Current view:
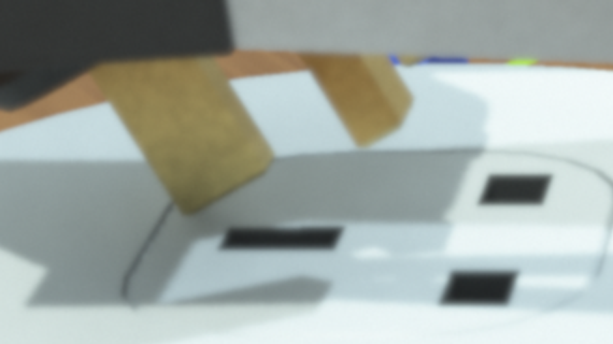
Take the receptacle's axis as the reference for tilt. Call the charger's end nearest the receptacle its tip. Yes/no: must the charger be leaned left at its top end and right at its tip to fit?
no

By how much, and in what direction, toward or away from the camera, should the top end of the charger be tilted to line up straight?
8° toward the camera

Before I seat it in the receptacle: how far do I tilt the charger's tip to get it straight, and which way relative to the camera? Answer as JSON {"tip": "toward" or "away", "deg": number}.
{"tip": "away", "deg": 8}

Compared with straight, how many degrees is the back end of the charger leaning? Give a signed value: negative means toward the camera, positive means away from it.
+8°

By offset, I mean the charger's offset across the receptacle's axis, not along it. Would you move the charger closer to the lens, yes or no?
Yes

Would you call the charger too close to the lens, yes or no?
No

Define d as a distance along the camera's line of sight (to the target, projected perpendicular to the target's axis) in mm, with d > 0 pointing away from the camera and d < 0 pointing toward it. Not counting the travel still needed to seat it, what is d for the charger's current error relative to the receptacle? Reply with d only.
7

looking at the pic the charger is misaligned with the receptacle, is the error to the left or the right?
to the left
